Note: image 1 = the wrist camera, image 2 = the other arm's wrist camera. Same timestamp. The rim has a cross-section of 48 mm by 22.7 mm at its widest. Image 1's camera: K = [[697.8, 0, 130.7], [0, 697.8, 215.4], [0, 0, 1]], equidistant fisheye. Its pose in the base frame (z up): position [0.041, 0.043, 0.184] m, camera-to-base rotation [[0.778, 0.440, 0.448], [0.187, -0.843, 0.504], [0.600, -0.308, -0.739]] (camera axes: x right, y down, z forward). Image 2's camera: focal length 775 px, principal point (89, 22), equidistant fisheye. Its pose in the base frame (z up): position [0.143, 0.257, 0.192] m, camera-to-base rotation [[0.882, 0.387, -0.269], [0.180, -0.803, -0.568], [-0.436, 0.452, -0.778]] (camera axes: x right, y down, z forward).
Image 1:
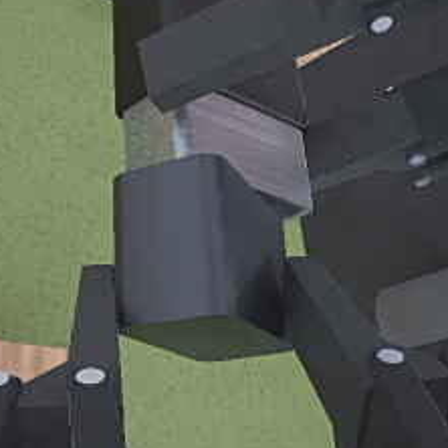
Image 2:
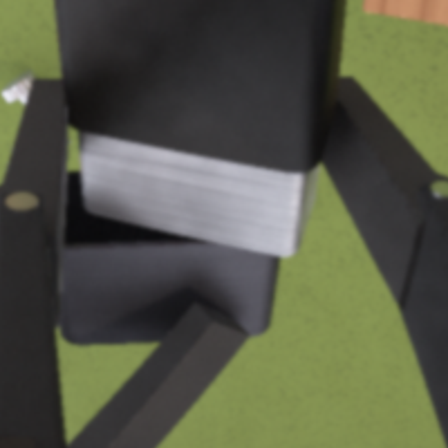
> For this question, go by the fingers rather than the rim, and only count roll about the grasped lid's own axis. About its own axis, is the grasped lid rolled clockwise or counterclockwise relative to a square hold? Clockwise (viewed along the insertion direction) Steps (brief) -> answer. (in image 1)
Across its leading end, its midline runs from (156, 214) to (257, 192)
Square in the fingers, that would run from (150, 204) to (259, 202)
So it's rolled about 30° counterclockwise
So: counterclockwise
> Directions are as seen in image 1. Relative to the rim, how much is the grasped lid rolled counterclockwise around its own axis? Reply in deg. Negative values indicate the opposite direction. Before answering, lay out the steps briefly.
Across its leading end, its midline runs from (156, 214) to (257, 192)
Matched to the rim, that would run from (169, 219) to (245, 185)
So it's rolled about 24° clockwise
So: -24
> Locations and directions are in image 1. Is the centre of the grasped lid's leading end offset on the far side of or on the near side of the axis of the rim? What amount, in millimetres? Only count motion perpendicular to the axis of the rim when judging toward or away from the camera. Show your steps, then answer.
Image 1: leading end at (205, 203), rim at (224, 204)
Image 2: leading end at (164, 203), rim at (200, 200)
Let g be the gap along the axis, d the offset away from image 1's camera, and s the offset to the right in image 1
s ≈ -4.6 mm
In image 1 it looks -0.7 mm out along the axis: 0.93 g + 0.37 d + 0.01 s = -0.7
In image 2 it looks -8.0 mm across the axis (right is positive): 0.9 d + 0.44 s = -8.0
Solving: g = 1.9 mm, d = -6.6 mm
So: 6.6 mm to the near side
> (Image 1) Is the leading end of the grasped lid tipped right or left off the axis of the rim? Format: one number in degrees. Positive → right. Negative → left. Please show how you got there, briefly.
Leading end at (205, 203)
30 mm back along its center line: (213, 326)
If it were straight, that would be at (214, 326)
The difference has a component of 1.3 px left
At about 4.42 px/mm, that's 1.3 / 4.42 = 0.3 mm
Its back end leans asin(0.3 / 30) = 1° that way, so its leading end points right
So: 1
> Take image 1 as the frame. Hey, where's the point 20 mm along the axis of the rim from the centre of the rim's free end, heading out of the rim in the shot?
(231, 282)
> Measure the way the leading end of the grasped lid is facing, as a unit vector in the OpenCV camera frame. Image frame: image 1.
[-0.03, -0.93, 0.37]
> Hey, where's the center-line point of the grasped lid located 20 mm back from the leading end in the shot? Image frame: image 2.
(164, 264)
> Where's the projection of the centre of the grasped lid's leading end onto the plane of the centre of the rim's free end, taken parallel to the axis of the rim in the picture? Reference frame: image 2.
(164, 196)
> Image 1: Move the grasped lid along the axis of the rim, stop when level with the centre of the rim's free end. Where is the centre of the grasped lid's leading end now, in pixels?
(204, 196)
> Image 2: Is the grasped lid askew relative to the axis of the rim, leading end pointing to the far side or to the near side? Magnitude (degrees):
0°
